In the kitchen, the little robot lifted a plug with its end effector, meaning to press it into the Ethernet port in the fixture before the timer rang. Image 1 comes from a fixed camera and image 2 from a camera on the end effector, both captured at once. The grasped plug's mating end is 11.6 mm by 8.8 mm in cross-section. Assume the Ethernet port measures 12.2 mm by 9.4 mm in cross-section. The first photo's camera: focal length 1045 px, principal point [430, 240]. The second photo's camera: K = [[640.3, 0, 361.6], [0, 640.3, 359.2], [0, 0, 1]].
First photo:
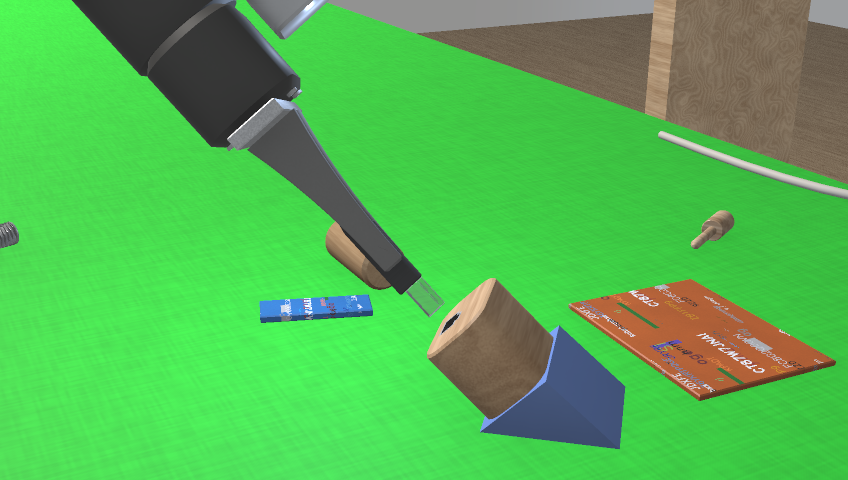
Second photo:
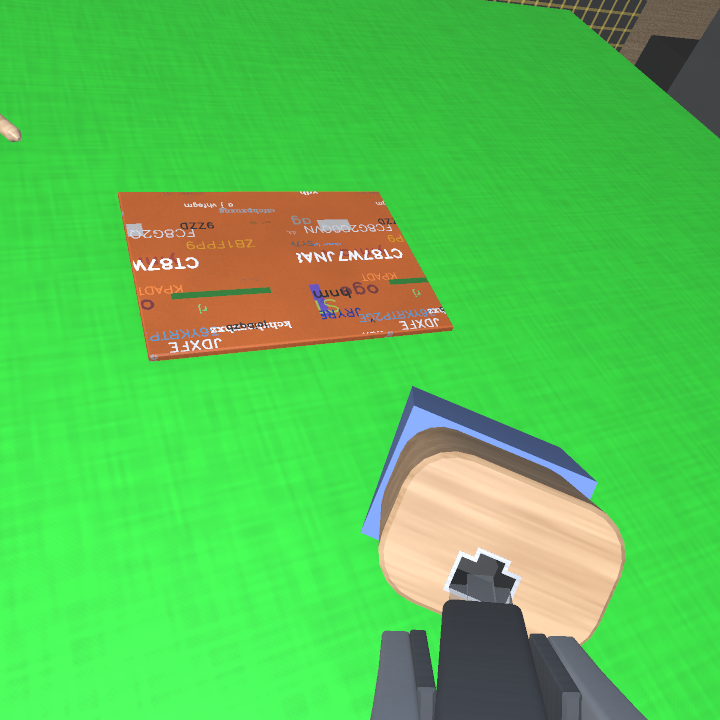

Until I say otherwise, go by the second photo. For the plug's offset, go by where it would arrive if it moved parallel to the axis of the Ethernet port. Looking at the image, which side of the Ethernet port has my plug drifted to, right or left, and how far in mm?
Left, 1.8 mm
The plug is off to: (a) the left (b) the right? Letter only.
a
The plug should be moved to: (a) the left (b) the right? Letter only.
b
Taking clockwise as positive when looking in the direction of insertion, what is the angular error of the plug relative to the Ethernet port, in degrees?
-21°
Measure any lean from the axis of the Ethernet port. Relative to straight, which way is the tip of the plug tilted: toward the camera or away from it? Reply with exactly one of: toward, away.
away
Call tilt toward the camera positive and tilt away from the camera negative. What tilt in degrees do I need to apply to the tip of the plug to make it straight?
+4°
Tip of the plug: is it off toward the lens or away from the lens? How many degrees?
Away from the lens, 4°
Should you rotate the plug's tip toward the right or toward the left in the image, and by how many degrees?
Toward the left, 5°
